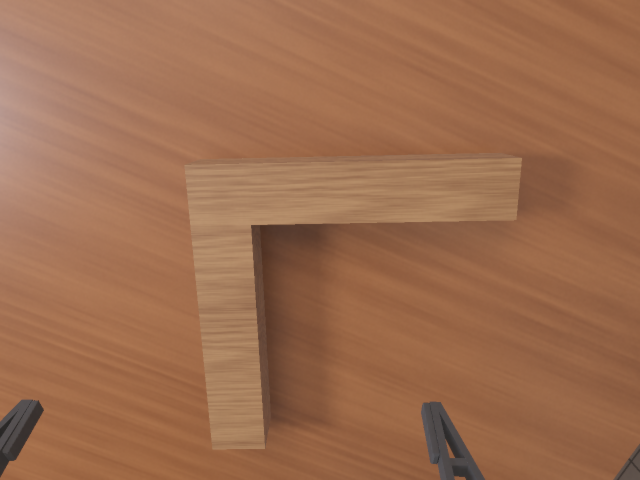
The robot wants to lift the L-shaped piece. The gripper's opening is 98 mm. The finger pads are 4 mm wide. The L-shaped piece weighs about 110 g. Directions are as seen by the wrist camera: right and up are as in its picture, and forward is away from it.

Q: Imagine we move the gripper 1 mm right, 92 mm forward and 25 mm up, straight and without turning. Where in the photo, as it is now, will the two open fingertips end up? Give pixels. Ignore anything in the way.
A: (165, 278) and (380, 278)

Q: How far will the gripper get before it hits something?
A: All the way

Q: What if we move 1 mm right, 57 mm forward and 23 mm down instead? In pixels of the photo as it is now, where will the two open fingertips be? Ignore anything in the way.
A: (134, 411) and (390, 413)

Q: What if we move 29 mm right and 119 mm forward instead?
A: (236, 322) and (427, 323)

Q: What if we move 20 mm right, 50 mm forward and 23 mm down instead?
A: (179, 418) and (447, 420)
